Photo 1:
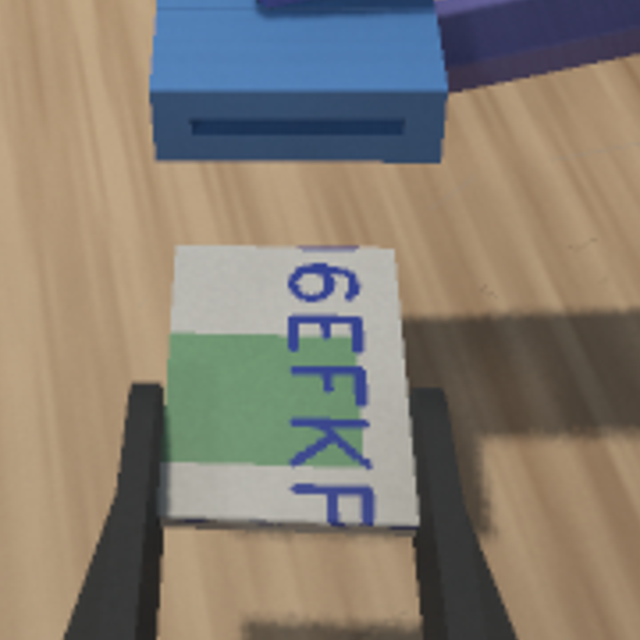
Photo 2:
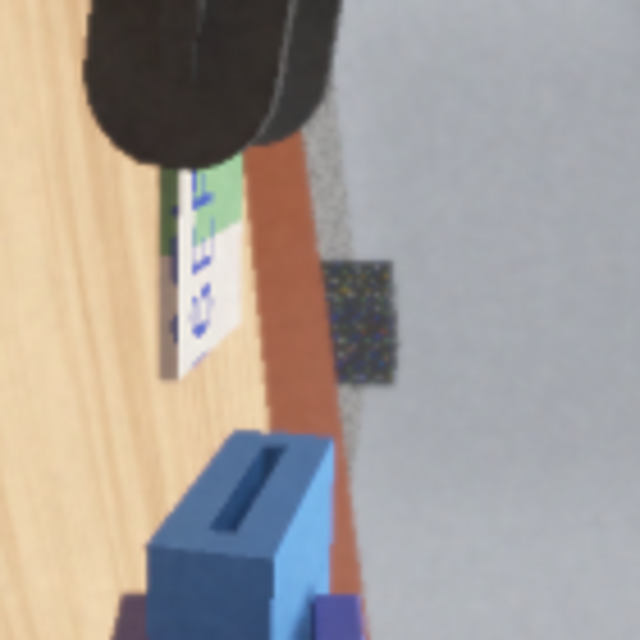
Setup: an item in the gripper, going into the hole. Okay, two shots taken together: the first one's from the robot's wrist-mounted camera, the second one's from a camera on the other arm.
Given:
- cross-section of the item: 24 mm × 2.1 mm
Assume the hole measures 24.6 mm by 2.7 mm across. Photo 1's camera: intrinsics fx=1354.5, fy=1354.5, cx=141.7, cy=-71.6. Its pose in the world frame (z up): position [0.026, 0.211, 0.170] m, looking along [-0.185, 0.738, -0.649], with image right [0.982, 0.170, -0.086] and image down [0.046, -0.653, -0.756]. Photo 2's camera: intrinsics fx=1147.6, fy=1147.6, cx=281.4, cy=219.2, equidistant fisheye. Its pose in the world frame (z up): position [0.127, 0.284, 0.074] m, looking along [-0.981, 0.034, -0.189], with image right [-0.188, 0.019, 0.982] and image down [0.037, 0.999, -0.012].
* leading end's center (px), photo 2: (202, 350)

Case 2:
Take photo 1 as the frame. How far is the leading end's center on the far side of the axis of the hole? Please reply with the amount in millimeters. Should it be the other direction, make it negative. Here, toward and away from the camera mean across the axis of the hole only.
5.6

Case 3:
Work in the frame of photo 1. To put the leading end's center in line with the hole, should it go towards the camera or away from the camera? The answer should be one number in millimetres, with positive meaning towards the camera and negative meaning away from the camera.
5.6
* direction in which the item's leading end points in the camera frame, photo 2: [-0.02, 0.99, 0.14]
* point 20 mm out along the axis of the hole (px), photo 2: (253, 295)
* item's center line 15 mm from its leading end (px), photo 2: (203, 204)
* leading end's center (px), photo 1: (284, 251)
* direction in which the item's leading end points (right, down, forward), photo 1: [0.07, -0.61, 0.79]
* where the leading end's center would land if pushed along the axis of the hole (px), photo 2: (202, 473)
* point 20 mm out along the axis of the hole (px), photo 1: (301, 265)

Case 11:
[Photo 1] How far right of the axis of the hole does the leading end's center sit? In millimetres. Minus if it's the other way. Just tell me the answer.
-1.8

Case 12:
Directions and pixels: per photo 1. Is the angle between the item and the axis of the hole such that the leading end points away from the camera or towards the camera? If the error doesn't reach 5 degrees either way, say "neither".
neither

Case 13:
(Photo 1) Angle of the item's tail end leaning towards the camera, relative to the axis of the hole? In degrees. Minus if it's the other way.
0
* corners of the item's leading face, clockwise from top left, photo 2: (156, 380), (221, 323), (239, 324), (178, 382)
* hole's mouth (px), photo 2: (250, 484)
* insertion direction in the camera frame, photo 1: [0.07, -0.61, 0.79]
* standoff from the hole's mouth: 13.6 mm
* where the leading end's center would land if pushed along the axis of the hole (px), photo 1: (282, 160)
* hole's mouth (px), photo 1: (296, 127)

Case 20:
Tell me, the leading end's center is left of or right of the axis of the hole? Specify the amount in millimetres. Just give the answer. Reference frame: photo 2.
left, 5.1 mm

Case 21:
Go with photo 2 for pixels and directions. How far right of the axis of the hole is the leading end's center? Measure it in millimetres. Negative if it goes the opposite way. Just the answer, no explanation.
-5.1
